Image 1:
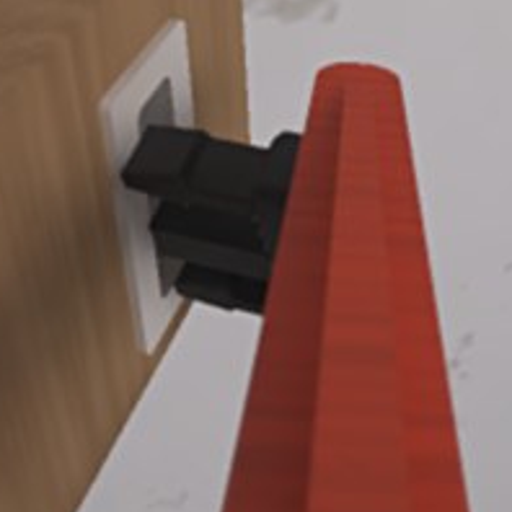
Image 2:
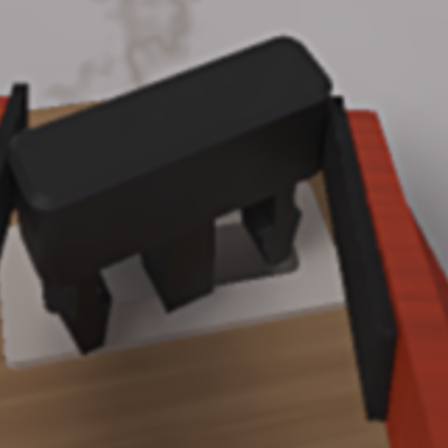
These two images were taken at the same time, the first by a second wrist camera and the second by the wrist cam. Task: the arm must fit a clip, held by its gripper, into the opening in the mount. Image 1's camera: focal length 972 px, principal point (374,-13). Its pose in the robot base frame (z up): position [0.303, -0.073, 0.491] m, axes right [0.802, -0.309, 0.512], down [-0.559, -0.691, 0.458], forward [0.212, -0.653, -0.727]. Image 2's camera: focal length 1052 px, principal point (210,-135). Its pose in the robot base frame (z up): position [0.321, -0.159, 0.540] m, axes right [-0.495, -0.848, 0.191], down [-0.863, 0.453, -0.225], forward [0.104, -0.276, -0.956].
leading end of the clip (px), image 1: (164,214)
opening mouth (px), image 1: (165,192)
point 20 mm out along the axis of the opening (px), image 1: (306,224)
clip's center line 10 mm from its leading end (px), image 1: (234,230)
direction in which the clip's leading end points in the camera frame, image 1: [-0.95, -0.14, 0.27]
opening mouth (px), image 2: (170,263)
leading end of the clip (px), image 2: (177,280)
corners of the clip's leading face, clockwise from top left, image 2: (57,302), (261,211), (291,258), (81,357)
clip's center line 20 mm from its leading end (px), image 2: (176,182)
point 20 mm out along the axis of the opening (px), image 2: (174,161)
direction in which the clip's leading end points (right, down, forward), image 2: [-0.01, 0.80, 0.59]
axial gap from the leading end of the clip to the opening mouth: 1.7 mm
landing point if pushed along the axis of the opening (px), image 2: (176,288)
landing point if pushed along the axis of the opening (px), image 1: (152,212)
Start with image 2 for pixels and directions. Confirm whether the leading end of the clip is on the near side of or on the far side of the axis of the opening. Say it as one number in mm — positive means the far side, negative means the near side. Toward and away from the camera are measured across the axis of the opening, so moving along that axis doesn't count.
-3.7
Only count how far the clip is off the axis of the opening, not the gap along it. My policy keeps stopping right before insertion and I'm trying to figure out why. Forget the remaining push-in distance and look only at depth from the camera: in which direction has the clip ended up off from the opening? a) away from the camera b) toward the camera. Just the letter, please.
b
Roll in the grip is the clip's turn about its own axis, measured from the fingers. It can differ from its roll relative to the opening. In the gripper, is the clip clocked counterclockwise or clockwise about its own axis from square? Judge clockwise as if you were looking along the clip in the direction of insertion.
counterclockwise
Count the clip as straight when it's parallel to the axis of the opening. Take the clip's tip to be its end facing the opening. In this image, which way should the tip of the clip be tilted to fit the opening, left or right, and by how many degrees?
Left, 2.0 degrees
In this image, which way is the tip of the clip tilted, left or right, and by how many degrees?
Right, 2.0 degrees
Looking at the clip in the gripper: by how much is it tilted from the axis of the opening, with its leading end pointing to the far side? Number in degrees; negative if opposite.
2.8
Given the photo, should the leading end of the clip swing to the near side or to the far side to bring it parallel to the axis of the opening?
near side
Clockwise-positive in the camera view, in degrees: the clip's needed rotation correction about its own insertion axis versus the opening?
14.3°
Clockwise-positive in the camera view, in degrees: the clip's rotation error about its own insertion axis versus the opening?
-14.3°
